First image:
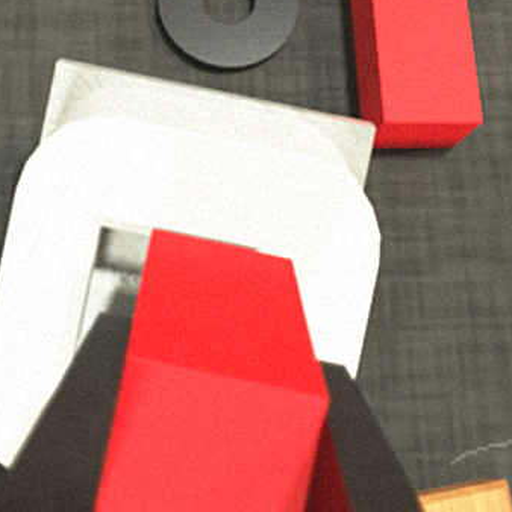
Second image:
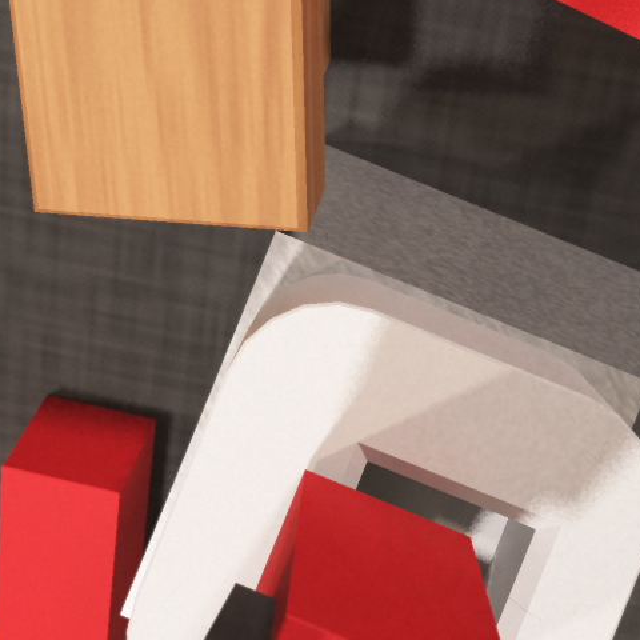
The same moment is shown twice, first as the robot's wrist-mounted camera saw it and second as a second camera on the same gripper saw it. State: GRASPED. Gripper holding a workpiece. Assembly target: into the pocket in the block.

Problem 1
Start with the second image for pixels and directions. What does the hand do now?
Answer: Move the workpiece 7 mm right and 1 mm to the far side. Then guide it straight in.
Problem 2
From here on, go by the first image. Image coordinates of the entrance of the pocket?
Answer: (155, 316)
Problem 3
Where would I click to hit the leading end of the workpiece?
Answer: (207, 313)
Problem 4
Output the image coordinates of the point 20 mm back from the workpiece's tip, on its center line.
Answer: (206, 374)
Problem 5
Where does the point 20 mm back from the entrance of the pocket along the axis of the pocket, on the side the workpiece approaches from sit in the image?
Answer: (146, 377)
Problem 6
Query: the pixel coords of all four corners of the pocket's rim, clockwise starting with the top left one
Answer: (97, 228), (243, 259), (212, 404), (67, 374)
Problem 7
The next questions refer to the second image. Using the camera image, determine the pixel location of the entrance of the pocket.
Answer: (418, 585)
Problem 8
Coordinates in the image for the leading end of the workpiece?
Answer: (353, 585)
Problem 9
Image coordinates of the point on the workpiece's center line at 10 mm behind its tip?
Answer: (353, 618)
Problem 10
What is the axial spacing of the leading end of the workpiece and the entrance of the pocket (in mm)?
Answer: 1 mm
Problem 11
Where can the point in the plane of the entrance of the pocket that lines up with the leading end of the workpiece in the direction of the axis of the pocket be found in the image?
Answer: (353, 581)
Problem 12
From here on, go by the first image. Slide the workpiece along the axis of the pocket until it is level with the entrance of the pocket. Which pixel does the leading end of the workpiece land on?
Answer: (207, 310)
